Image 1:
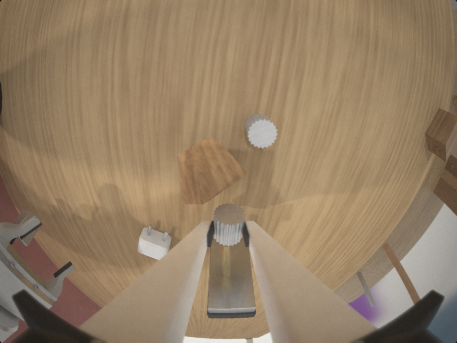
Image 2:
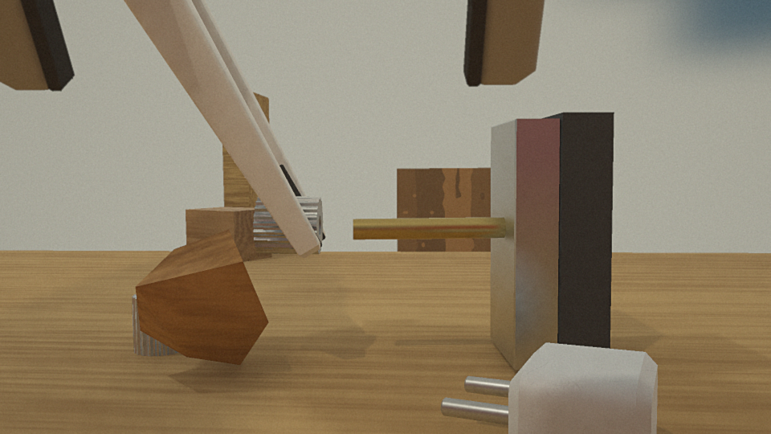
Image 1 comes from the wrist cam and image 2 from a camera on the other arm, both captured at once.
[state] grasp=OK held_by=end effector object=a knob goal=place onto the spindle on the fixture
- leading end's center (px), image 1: (227, 234)
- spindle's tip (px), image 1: (226, 243)
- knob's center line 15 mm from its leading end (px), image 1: (228, 220)
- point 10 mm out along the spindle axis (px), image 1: (226, 235)
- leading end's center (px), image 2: (319, 225)
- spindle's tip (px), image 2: (353, 229)
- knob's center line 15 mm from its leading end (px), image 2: (278, 225)
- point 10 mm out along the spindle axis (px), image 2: (325, 229)
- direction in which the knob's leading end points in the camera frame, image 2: [1.00, 0.02, -0.01]
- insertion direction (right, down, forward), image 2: [1.00, -0.01, 0.04]
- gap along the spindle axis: 12.0 mm
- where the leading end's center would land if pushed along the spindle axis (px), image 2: (353, 225)
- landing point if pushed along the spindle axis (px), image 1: (227, 244)
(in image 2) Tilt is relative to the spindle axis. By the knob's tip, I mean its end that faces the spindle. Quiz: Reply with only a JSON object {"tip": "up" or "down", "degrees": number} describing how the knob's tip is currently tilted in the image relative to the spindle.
{"tip": "down", "degrees": 2}
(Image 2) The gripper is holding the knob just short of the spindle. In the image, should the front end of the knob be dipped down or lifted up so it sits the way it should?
up
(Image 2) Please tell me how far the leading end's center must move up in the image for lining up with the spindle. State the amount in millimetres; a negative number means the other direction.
-1.5
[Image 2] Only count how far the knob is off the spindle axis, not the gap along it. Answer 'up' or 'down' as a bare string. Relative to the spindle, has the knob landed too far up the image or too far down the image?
up
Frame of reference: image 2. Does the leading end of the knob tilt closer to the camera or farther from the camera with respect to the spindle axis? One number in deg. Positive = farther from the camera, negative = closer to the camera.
-3
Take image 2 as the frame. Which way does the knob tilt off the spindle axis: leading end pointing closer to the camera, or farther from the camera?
closer
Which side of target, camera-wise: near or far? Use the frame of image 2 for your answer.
Far.
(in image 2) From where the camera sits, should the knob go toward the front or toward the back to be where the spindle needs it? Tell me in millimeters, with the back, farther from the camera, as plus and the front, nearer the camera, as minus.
-1.2 mm
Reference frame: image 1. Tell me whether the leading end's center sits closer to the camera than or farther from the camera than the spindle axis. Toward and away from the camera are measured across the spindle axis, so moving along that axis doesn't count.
closer
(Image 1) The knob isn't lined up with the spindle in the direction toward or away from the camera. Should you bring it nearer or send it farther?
Farther
